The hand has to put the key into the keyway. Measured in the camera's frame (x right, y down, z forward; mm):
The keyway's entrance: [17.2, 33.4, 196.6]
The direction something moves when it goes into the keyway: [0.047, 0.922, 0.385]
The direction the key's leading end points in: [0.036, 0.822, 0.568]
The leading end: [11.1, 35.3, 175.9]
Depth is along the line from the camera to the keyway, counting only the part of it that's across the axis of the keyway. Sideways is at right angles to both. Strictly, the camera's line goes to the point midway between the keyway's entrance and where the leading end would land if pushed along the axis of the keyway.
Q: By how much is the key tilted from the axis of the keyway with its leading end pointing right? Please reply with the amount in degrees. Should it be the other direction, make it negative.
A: -1
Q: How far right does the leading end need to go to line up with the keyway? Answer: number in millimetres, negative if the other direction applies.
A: 5
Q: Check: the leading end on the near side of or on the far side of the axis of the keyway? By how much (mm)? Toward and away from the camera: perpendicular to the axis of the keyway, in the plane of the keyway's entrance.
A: 20 mm to the near side
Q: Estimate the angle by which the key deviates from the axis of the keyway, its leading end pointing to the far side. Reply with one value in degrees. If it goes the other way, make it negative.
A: 12
